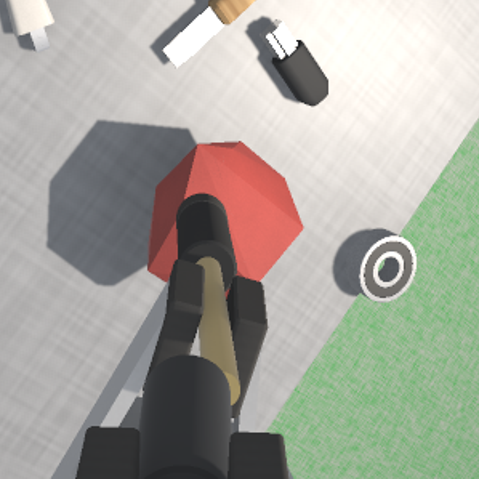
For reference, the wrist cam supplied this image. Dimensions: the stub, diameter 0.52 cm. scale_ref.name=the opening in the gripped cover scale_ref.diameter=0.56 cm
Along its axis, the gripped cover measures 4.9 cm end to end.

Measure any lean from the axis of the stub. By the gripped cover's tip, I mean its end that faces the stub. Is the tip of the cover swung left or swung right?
It's swung right.
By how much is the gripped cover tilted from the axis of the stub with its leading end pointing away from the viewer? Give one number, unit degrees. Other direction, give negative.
-7
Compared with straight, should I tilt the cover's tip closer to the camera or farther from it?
Farther from the camera.
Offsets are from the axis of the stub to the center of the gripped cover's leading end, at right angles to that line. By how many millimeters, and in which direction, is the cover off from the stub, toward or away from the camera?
4.2 mm toward the camera
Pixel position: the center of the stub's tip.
[221, 390]
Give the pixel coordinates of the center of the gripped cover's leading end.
[186, 393]
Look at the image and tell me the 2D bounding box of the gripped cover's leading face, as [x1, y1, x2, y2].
[143, 353, 230, 432]
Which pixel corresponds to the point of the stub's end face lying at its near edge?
[220, 372]
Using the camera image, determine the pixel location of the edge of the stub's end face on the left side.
[202, 391]
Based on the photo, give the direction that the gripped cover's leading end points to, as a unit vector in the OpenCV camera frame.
[-0.01, -0.22, 0.97]
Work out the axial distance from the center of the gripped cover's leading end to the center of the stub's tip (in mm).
10.5 mm
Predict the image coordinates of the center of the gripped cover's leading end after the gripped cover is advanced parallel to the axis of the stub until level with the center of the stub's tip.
[186, 363]
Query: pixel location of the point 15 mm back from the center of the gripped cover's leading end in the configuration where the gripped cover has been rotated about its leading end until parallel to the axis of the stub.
[188, 445]
